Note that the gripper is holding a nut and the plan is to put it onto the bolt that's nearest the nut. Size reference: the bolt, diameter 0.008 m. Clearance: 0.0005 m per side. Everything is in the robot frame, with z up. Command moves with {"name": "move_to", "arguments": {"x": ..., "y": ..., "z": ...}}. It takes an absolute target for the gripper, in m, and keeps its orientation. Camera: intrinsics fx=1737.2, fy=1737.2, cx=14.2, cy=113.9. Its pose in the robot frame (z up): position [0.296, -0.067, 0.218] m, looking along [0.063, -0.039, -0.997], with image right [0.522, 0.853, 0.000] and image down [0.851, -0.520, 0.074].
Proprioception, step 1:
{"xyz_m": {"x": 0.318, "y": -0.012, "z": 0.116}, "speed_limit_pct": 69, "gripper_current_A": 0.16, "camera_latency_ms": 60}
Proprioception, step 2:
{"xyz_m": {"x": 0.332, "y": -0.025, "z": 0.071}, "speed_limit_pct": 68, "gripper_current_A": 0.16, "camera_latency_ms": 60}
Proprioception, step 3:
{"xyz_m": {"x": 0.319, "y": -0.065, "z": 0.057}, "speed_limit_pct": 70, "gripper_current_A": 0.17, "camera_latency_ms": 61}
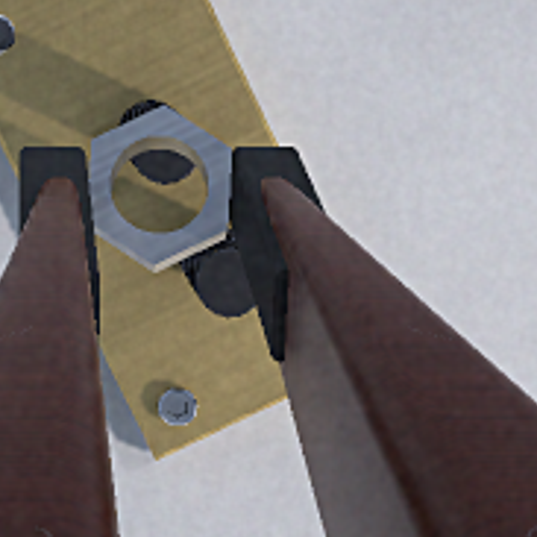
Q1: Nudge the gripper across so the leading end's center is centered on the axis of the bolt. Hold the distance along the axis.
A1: {"name": "move_to", "arguments": {"x": 0.319, "y": -0.061, "z": 0.057}}
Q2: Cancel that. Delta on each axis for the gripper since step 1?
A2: {"x": 0.001, "y": -0.053, "z": -0.059}
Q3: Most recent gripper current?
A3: 0.17 A
